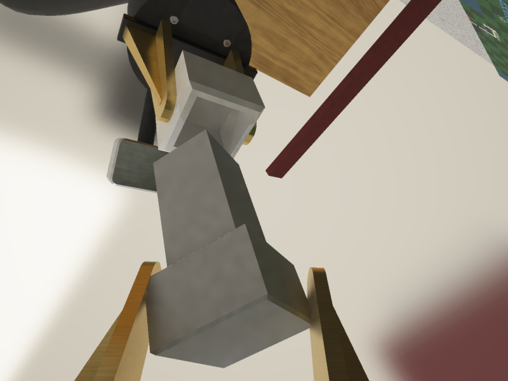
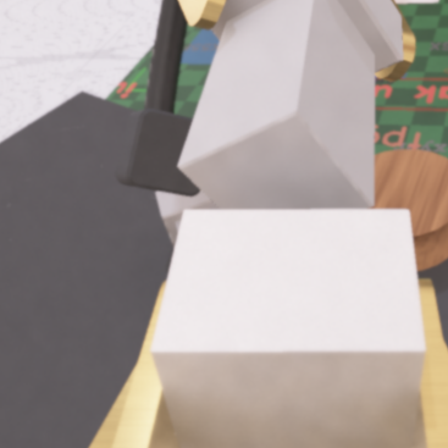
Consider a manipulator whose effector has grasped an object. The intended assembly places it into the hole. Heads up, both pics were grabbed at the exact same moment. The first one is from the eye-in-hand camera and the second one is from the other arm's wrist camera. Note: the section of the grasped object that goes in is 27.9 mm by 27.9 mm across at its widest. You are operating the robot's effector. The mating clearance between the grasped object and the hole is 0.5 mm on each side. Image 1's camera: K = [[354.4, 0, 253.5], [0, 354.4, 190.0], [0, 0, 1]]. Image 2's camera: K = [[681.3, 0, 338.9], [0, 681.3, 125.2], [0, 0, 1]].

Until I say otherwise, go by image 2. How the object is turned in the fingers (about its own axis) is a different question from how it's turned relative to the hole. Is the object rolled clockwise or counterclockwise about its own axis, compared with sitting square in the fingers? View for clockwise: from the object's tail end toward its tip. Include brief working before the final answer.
Across its tip, its midline runs from (223,211) to (335,163)
Square in the fingers, that would run from (249,228) to (308,143)
So it's rolled about 30° counterclockwise
=> Counterclockwise
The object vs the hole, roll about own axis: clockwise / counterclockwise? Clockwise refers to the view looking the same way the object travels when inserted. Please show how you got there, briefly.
Across its tip, its midline runs from (223,211) to (335,163)
Matched to the hole, that would run from (209,186) to (345,190)
So it's rolled about 32° clockwise
=> Clockwise
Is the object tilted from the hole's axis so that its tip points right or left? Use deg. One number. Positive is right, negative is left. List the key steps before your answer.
Tip at (277,188)
50 mm back along its center line: (299,50)
If it were straight, that would be at (289,50)
The difference has a component of 9.8 px right
At about 3.95 px/mm, that's 9.8 / 3.95 = 2.5 mm
Its tail end leans asin(2.5 / 50) = 3° that way, so its tip points left
=> -3
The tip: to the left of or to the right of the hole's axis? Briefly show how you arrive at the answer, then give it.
Tip at (277,188), hole at (305,275)
Gap along the axis ≈ 13.4 mm
Pushed straight in, it lands at (272,240)
Its miss has a component of 35.0 px left
Scale that way ≈ 5.38 px/mm
Offset = 35.0 / 5.38 = 6.5 mm
=> Left
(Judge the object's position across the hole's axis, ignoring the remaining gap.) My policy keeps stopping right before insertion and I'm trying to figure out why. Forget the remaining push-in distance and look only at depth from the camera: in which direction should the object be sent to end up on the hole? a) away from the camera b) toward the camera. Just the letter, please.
a
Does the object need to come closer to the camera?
No.
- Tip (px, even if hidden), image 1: (197,163)
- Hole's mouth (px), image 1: (213,131)
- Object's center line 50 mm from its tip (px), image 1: (221,256)
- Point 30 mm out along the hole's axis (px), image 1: (224,175)
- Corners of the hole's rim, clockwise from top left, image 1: (197,96), (254,115), (227,160), (173,146)
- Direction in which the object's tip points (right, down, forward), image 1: [-0.27, -0.73, 0.63]
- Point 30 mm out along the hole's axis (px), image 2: (309,169)
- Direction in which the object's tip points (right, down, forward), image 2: [-0.04, 0.63, -0.78]
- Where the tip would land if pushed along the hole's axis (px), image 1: (194,144)
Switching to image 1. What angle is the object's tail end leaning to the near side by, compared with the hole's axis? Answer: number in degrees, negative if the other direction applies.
-2
